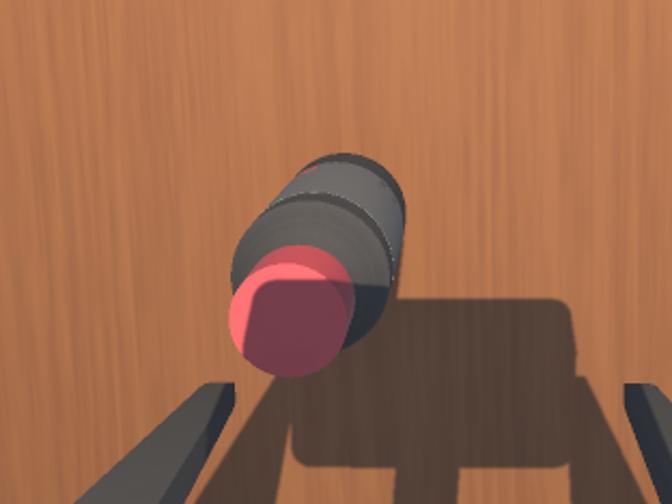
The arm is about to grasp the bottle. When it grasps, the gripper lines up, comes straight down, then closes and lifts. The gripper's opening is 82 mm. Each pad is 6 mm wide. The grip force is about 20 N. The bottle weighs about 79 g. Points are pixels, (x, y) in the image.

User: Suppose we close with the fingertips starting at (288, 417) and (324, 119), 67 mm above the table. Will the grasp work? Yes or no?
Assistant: Yes
